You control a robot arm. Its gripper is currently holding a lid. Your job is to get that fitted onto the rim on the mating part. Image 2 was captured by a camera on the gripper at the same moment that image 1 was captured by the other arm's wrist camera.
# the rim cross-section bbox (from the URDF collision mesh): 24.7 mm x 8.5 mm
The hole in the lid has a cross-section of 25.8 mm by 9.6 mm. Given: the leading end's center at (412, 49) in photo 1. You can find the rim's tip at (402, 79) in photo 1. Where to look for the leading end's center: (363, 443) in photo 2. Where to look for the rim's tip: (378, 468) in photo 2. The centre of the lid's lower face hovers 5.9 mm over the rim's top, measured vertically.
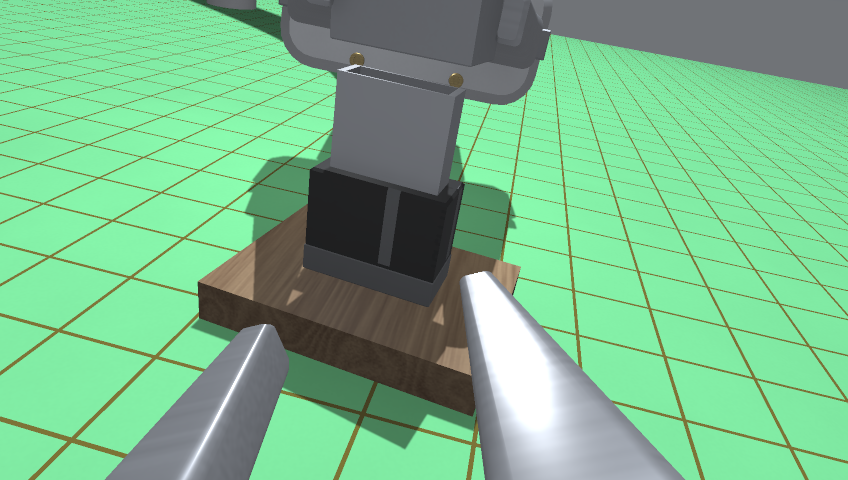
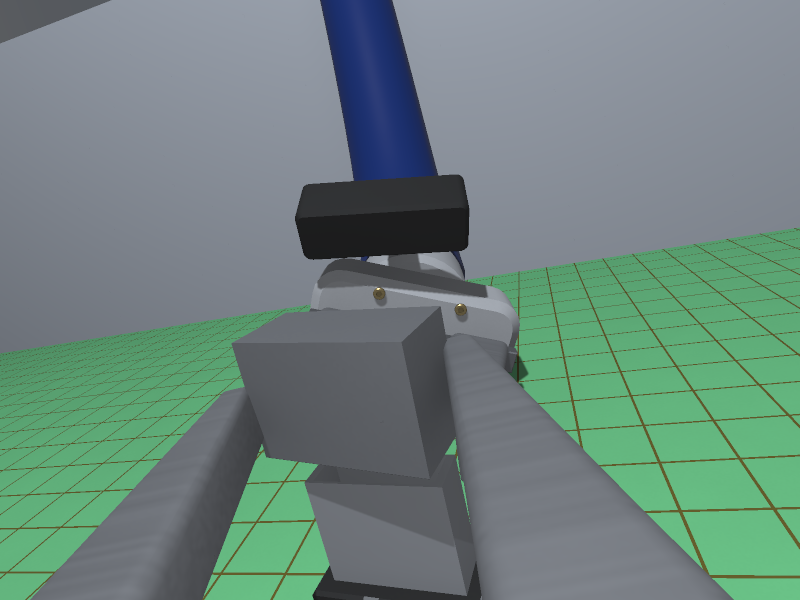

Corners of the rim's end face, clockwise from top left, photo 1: (337, 69), (355, 64), (466, 89), (455, 97)
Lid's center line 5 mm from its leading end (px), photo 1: (415, 23)
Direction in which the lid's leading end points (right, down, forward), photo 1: [-0.13, 0.89, 0.44]
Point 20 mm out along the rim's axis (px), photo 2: (350, 360)
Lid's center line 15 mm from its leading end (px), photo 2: (342, 359)
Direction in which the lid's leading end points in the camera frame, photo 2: [0.19, 0.94, 0.27]
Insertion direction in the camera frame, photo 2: [0.22, 0.94, 0.25]
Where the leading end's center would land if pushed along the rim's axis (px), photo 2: (371, 474)
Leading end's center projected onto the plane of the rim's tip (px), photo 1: (408, 79)
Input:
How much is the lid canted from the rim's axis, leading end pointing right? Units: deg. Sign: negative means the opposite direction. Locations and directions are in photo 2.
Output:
-1
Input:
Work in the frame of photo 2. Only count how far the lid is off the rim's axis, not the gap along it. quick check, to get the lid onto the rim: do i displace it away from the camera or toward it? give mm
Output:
away from the camera, 1 mm
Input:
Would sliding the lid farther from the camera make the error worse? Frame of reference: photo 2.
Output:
No
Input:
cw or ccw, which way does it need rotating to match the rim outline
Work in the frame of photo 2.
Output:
ccw
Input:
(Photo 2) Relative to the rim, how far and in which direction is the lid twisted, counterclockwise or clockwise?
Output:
It's twisted 6° clockwise.
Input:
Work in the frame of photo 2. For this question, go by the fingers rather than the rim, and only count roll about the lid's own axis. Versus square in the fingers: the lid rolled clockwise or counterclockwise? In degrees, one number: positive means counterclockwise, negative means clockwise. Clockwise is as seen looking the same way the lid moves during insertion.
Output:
-24
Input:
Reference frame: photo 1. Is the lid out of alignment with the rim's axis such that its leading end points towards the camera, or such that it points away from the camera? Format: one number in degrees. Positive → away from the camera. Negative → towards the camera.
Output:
-1
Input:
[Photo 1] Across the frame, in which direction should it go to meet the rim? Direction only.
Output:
left
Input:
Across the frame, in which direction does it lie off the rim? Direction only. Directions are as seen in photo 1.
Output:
right
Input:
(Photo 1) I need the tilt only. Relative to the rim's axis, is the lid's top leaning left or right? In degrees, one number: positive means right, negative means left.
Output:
-1
